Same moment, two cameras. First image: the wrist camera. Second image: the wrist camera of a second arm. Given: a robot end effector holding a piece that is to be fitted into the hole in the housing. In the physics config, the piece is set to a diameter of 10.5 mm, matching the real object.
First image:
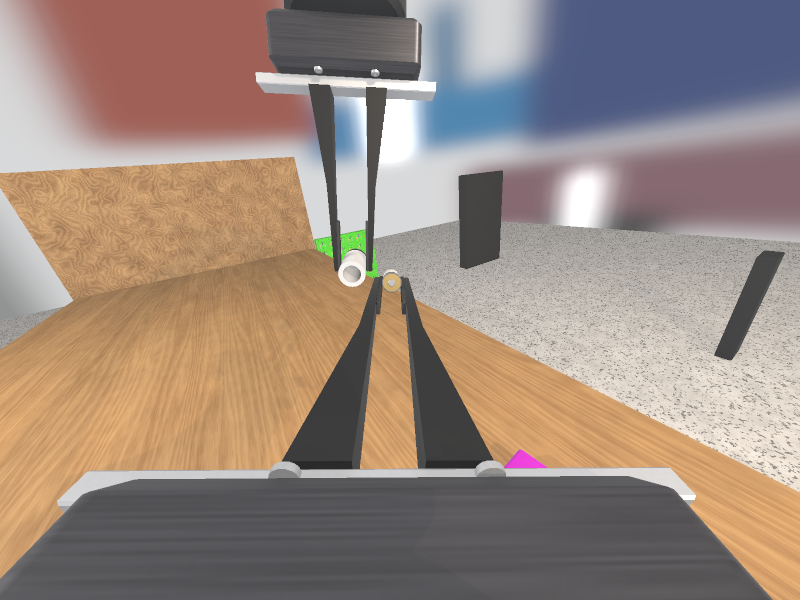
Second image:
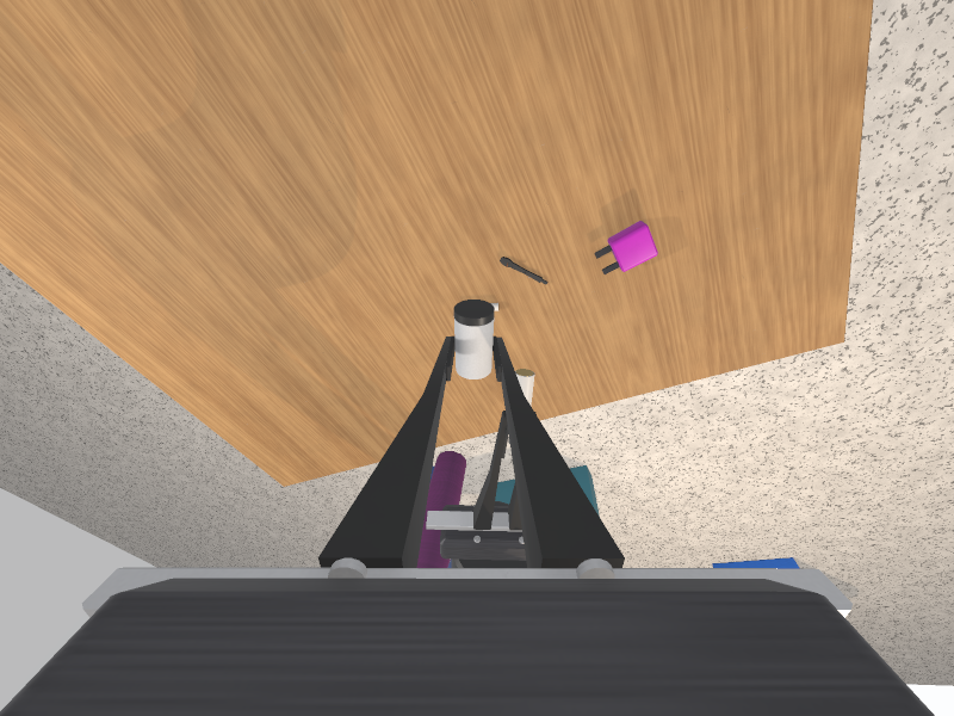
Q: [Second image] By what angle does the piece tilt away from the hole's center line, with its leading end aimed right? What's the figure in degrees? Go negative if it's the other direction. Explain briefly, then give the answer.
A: Leading end at (524, 372)
10 mm back along its center line: (523, 389)
If it were straight, that would be at (523, 386)
The difference has a component of 0.1 px left
At about 1.86 px/mm, that's 0.1 / 1.86 = 0.1 mm
Its rear end leans asin(0.1 / 10) = 1° that way, so its leading end points right
=> +1

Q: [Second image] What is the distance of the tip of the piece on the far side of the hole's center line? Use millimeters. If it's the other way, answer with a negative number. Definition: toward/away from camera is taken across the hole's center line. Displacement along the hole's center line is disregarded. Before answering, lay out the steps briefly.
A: The second image: leading end at (524, 372), hole at (473, 368)
The first image: leading end at (391, 276), hole at (351, 274)
Let g be the gap along the axis, d the offset away from the second image's camera, and s the offset to the right in the second image
s ≈ 26.8 mm
In the second image it looks 2.0 mm out along the axis: 0.79 g - 0.62 d + 0.06 s = 2.0
In the first image it looks -5.7 mm out along the axis: 0.35 g + 0.86 d - 0.37 s = -5.7
Solving: g = 3.3 mm, d = 3.6 mm
=> +3.6

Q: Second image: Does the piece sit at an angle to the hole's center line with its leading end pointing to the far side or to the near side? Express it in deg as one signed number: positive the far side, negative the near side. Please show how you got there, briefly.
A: Leading end at (524, 372)
10 mm back along its center line: (523, 389)
If it were straight, that would be at (523, 386)
The difference has a component of 3.4 px to the near side
At about 1.23 px/mm, that's 3.4 / 1.23 = 2.8 mm
Its rear end leans asin(2.8 / 10) = 16° that way, so its leading end points to the far side
=> +16
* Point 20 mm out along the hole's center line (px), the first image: (348, 284)
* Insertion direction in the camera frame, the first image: [-0.07, -0.42, 0.90]
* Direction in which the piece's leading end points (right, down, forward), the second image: [0.04, -0.94, -0.35]
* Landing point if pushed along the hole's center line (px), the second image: (525, 367)
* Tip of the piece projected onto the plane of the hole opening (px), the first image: (391, 275)

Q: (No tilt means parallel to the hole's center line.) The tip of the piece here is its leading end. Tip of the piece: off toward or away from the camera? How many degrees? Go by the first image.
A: Away, 16°
